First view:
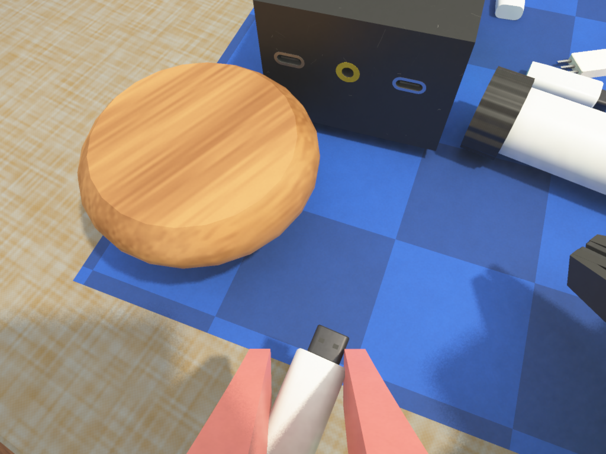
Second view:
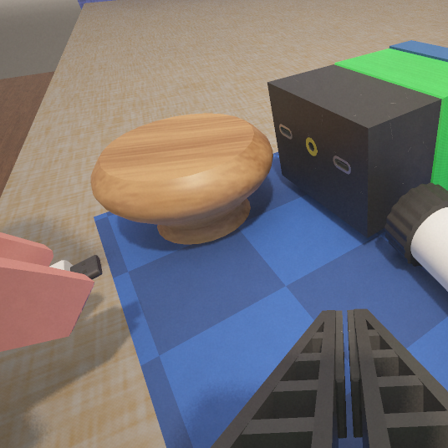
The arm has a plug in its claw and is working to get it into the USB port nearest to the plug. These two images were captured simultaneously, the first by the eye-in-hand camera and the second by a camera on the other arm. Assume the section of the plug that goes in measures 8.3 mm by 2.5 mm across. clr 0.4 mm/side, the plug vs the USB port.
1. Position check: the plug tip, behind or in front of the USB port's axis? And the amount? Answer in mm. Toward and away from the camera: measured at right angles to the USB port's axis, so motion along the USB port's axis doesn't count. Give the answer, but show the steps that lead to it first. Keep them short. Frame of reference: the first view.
The first view: tip at (333, 331), USB port at (409, 85)
The second view: tip at (99, 264), USB port at (341, 164)
Let g be the gap along the axis, d the offset away from the first view's camera, and s the offset to the right in the first view
s ≈ 0.0 mm
In the first view it looks 58.6 mm out along the axis: 0.69 g + 0.73 d = 58.6
In the second view it looks -2.1 mm across the axis (down is positive): 0.77 d + 0.63 s = -2.1
Solving: g = 87.8 mm, d = -2.7 mm
Answer: 2.7 mm in front
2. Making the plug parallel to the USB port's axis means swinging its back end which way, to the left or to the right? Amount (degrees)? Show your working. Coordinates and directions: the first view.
Tip at (333, 331)
20 mm back along its center line: (300, 412)
If it were straight, that would be at (308, 415)
The difference has a component of 7.8 px to the left
At about 4.45 px/mm, that's 7.8 / 4.45 = 1.8 mm
Its back end leans asin(1.8 / 20) = 5° that way, so its tip points to the right
Answer: 5° right
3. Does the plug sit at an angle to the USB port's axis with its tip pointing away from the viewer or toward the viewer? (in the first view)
Toward
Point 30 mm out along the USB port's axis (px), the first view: (388, 154)
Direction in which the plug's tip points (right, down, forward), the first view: [0.40, -0.87, 0.28]
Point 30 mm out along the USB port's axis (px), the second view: (278, 193)
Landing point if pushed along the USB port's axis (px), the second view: (341, 158)
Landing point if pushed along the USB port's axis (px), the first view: (411, 79)
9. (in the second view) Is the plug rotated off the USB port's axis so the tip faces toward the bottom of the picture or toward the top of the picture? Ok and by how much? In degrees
4° up
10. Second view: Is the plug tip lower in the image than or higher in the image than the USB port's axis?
Higher
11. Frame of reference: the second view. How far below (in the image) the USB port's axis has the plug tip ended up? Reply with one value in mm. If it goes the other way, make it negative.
-2.1
